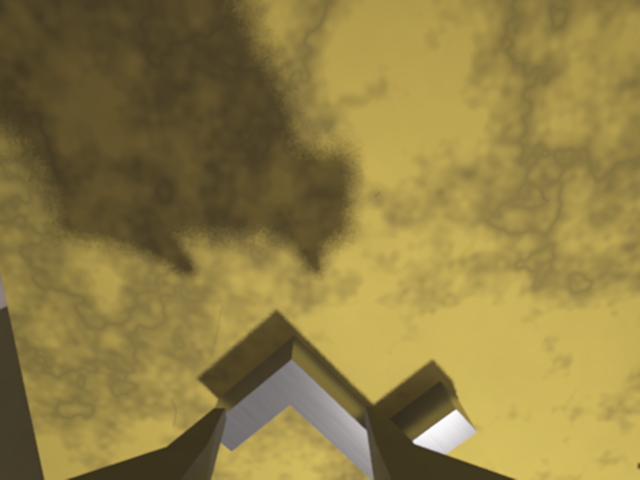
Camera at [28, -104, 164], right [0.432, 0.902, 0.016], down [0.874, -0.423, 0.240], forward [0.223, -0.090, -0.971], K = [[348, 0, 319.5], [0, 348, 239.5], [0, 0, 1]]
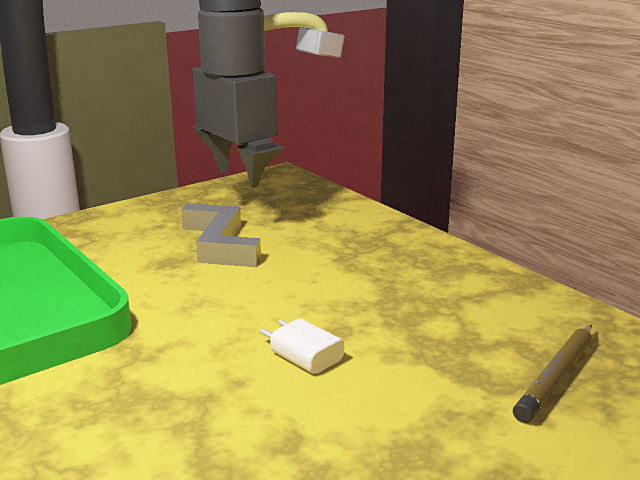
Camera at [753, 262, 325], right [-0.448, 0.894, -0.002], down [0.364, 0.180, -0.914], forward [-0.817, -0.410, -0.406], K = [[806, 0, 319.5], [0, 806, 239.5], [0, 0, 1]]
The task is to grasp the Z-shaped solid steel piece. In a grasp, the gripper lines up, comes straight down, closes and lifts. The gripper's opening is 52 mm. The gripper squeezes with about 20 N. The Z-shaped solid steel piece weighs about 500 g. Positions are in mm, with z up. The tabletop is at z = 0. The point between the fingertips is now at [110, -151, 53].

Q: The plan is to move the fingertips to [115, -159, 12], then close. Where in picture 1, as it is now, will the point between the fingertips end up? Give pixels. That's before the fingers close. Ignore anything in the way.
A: [291, 366]

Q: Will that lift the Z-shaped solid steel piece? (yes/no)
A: no

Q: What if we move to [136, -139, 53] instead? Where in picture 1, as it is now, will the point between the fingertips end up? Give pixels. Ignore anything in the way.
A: [355, 452]

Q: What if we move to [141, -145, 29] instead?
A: [341, 422]

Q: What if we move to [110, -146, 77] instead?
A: [307, 463]

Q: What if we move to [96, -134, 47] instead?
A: [320, 356]

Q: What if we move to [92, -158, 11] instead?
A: [271, 326]

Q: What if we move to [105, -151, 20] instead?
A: [294, 353]

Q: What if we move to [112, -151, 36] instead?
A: [300, 387]

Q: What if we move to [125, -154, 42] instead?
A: [308, 423]
